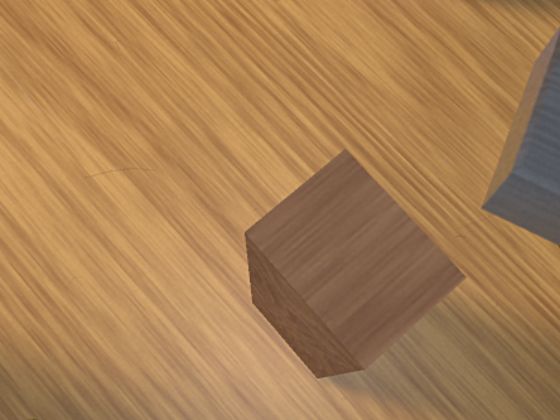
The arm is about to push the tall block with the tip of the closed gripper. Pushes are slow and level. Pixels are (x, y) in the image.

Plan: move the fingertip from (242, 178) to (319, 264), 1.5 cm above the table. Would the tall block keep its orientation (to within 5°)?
No
